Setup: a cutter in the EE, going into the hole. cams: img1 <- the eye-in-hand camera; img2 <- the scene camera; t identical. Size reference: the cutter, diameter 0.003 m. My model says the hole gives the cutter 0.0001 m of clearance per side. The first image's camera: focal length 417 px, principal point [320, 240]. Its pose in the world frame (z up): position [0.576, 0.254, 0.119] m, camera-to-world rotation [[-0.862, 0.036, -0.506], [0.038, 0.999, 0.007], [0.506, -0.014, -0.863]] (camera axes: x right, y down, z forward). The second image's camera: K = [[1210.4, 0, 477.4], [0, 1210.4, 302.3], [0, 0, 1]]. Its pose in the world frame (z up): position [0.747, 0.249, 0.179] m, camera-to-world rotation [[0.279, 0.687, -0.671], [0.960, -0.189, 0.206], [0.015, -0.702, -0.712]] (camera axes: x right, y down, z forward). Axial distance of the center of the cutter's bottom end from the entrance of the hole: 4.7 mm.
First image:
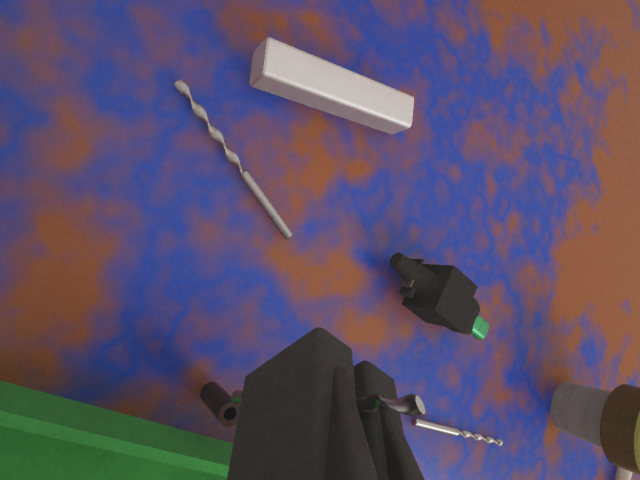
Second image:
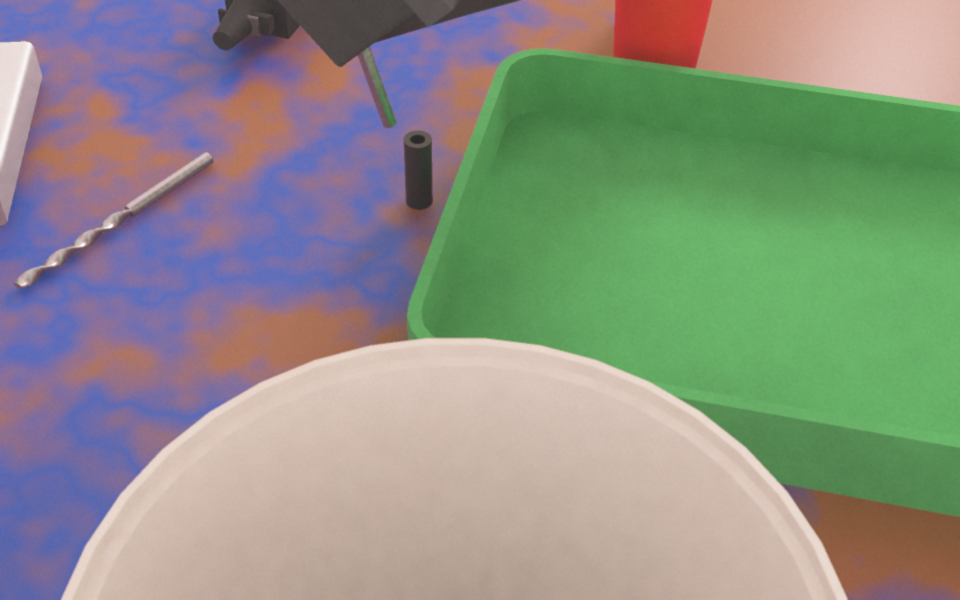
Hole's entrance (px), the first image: [230, 414]
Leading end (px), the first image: [236, 396]
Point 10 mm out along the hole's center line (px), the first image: [244, 429]
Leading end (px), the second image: [390, 125]
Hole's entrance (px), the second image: [417, 139]
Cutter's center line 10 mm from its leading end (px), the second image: [375, 84]
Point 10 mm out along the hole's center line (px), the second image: [416, 100]
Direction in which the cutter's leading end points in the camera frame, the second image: [0.26, 0.76, 0.60]
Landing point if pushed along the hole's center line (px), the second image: [391, 143]
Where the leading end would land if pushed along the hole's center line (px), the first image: [230, 390]
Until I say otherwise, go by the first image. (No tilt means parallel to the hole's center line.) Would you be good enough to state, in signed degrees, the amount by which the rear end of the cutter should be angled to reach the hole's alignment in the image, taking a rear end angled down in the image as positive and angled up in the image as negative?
+14°
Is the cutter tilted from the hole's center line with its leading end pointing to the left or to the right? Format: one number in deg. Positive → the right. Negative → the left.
-10
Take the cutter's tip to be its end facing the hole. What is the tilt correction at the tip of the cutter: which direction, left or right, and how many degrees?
Right, 10°
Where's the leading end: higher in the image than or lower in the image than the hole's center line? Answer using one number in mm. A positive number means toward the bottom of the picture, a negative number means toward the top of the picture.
-5.8
